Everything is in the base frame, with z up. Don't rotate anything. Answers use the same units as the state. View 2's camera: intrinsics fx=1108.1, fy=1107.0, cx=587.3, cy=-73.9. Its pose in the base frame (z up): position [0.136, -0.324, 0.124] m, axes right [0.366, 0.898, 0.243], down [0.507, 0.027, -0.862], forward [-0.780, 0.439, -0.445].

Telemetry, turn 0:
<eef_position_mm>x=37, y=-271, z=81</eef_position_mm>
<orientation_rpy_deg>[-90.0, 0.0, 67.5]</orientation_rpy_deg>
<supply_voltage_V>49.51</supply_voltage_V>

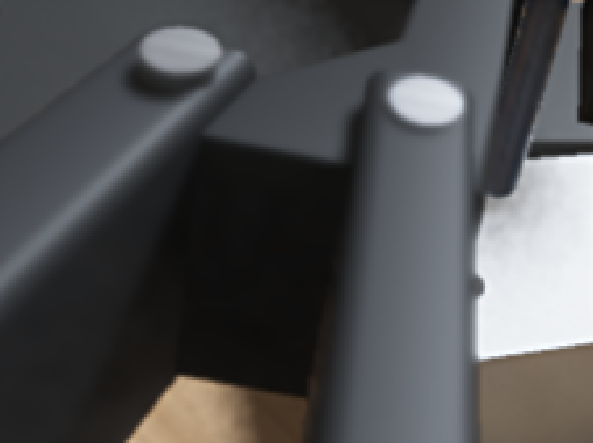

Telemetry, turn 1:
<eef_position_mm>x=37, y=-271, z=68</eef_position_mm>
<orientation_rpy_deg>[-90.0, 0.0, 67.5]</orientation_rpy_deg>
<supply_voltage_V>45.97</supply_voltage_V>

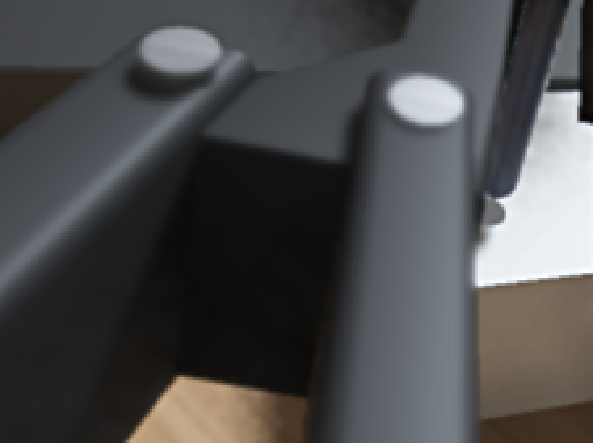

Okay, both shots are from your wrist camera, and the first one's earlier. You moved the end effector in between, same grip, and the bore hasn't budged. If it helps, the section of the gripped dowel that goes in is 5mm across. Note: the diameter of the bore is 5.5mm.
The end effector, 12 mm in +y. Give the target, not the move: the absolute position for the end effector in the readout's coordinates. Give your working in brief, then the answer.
Now at x=37, y=-271, z=68
Move by x=0, y=12, z=0
x: 37 + 0 = 37
y: -271 + 12 = -259
z: 68 + 0 = 68
Answer: x=37, y=-259, z=68
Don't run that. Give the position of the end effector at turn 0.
x=37, y=-271, z=81
